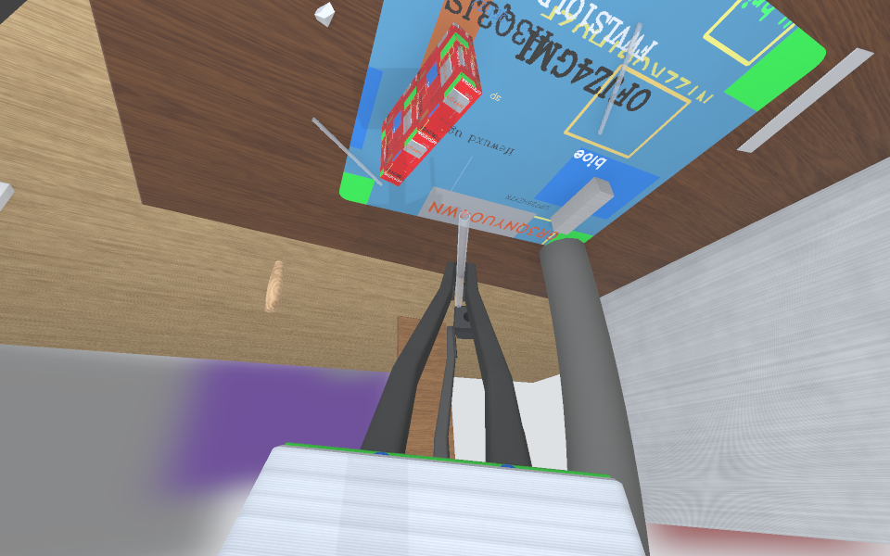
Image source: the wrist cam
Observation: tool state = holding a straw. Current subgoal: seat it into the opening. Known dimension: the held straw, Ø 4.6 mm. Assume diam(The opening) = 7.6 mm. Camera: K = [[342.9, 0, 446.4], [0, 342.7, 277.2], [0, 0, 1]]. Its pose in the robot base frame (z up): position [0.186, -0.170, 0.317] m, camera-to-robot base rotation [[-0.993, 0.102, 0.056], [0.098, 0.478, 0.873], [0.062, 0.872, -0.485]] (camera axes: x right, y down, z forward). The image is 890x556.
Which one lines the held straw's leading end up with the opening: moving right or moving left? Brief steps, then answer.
Leading end at (458,304), opening at (468,316)
Gap along the axis ≈ 22.2 mm
Pushed straight in, it lands at (460,314)
Its miss has a component of 7.8 px left
Scale that way ≈ 1.32 px/mm
Offset = 7.8 / 1.32 = 5.9 mm
Final answer: right

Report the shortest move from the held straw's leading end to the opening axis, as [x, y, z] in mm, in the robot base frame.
[-6.0, 0.1, 2.1]

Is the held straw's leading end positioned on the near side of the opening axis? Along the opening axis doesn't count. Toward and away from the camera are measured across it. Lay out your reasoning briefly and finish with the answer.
Leading end at (458,304), opening at (468,316)
Gap along the axis ≈ 22.2 mm
Pushed straight in, it lands at (460,314)
Its miss has a component of 3.0 px to the far side
Scale that way ≈ 1.25 px/mm
Offset = 3.0 / 1.25 = 2.4 mm
Final answer: no

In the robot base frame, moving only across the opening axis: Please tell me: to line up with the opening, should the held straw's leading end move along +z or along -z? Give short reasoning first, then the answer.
Move right ≈ 5.9 mm, along [-1.00, 0.00, -0.05]
Move to the far side ≈ -2.4 mm, along [0.05, -0.06, -1.00]
z: 5.9 × -0.05 + -2.4 × -1.0 = 2.1 mm
Final answer: +z

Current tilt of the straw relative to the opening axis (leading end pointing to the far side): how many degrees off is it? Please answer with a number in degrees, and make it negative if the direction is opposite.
1

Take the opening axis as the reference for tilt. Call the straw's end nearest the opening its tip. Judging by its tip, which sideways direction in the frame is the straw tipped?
Left

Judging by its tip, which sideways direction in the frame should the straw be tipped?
Right

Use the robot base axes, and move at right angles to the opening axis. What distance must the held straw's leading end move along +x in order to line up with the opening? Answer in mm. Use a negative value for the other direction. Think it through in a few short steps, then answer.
Move right ≈ 5.9 mm, along [-1.00, 0.00, -0.05]
Move to the far side ≈ -2.4 mm, along [0.05, -0.06, -1.00]
x: 5.9 × -1.0 + -2.4 × 0.05 = -6.0 mm
Final answer: -6.0

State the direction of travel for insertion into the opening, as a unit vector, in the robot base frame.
[0.00, 1.00, -0.06]
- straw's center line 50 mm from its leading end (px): (460,274)
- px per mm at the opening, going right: 1.3
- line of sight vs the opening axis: 19°
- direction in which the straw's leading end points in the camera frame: [0.01, 0.41, 0.91]
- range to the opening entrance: 26.2 cm
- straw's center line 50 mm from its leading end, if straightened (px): (452,273)
